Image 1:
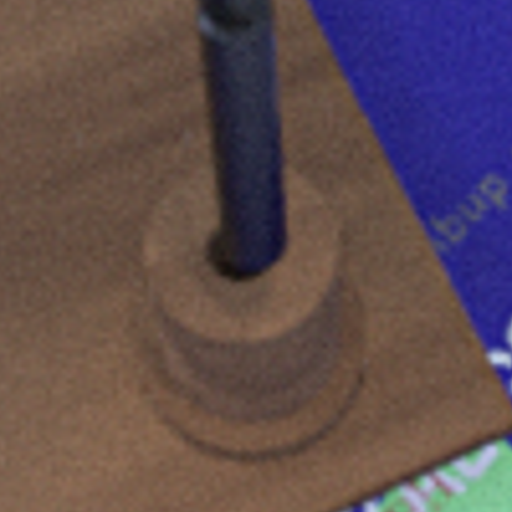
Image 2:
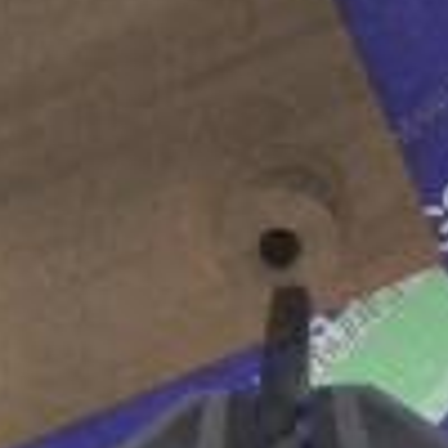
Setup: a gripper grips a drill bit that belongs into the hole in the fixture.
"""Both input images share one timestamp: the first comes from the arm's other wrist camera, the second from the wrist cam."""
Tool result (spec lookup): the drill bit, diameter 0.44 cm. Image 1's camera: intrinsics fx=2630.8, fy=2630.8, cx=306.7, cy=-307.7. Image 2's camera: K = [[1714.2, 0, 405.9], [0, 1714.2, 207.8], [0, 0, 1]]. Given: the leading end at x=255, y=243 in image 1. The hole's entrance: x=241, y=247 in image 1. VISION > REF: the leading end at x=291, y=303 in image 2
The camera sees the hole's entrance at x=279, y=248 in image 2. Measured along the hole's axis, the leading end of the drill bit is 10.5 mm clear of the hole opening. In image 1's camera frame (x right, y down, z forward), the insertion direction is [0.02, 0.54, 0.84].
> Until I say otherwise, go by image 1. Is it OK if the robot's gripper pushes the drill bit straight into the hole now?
Not yet. Swing the drill bit's back end 4.4 degrees to the near side, pivoting on its leading end. Shift the drill bit 1.0 mm left and 4.0 mm to the far side. Then slide it straight in.

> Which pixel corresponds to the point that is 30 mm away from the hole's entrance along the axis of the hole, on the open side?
x=219, y=66

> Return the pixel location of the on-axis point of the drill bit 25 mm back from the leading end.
x=238, y=56

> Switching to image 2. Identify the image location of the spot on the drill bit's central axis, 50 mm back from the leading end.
x=283, y=403

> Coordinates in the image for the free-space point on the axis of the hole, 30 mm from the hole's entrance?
x=273, y=311

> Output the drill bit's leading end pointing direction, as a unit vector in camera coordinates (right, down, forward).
[-0.05, -0.10, 0.99]

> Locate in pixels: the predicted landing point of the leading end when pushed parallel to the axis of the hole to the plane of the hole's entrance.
x=292, y=282

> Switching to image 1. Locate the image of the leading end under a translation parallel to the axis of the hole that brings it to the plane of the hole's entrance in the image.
x=261, y=299
